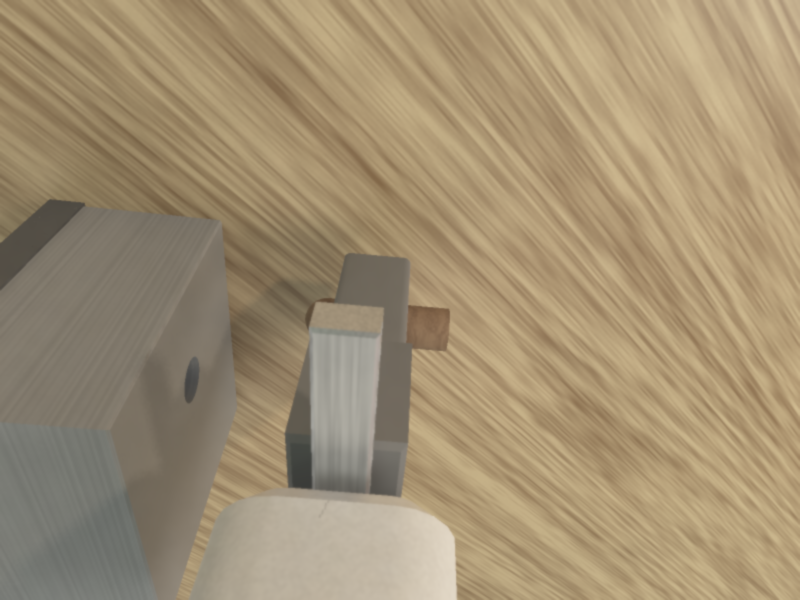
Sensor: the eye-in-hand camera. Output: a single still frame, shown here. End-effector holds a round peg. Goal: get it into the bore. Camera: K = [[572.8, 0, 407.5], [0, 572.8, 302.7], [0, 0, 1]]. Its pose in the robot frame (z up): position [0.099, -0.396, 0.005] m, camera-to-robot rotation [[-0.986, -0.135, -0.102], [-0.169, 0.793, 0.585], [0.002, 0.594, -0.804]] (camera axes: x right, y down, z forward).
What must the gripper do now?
Tilt the round peg's rear end 3° further from the camera, pivoting on its tip. Move the round peg 19.7 mm toward the bottom of the picture. Then push it straight in.
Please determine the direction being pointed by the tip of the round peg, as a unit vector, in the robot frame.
[1.00, 0.08, -0.04]
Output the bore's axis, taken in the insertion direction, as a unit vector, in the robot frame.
[1.00, 0.05, 0.00]
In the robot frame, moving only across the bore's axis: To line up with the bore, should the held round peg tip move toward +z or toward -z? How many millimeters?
13.1 mm +z
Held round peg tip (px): (305, 317)
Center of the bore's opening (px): (192, 379)
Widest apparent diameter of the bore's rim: 48 px
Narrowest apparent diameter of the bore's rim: 13 px
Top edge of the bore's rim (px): (195, 356)
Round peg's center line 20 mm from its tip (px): (377, 323)
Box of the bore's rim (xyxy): [184, 356, 199, 403]
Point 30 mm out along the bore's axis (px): (302, 389)
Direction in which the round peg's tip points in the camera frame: [-1.00, -0.09, -0.02]
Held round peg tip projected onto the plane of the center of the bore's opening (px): (200, 307)
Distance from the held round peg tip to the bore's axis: 19.7 mm
